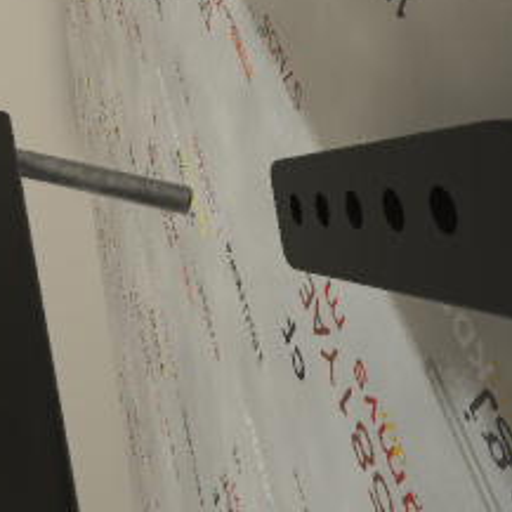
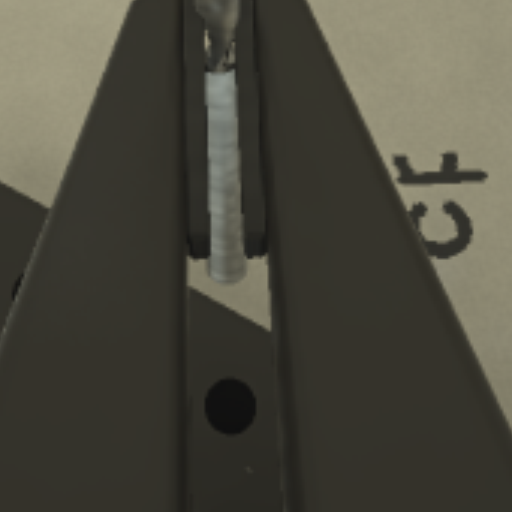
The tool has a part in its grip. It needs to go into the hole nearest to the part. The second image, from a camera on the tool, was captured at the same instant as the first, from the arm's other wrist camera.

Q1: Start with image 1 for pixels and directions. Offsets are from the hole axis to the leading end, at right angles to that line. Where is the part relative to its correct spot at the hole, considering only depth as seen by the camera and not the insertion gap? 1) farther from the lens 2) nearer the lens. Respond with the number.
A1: 1

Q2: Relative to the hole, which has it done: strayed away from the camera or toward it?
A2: away

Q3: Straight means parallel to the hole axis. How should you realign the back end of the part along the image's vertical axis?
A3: Tilt it down

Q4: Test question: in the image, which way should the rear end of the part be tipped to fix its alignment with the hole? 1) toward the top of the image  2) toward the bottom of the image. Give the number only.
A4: 2

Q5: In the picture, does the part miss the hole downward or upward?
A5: It misses upward in the picture.

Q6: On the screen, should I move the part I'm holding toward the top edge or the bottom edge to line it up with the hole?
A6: bottom

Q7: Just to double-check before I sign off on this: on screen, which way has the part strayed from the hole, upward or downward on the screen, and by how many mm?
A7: Upward, 2.4 mm

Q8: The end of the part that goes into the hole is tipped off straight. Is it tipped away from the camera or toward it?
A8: toward
